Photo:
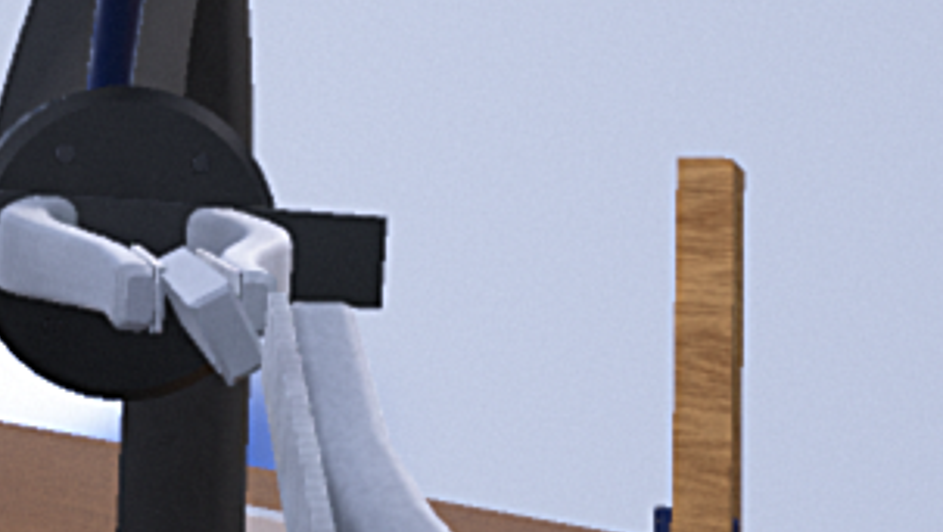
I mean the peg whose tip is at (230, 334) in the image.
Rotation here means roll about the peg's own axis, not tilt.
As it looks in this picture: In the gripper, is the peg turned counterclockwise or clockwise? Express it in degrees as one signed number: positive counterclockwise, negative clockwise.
31
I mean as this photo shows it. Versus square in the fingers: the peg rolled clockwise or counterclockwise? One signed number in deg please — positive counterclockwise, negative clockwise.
31
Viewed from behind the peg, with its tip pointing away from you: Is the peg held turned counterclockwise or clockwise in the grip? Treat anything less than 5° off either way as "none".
clockwise
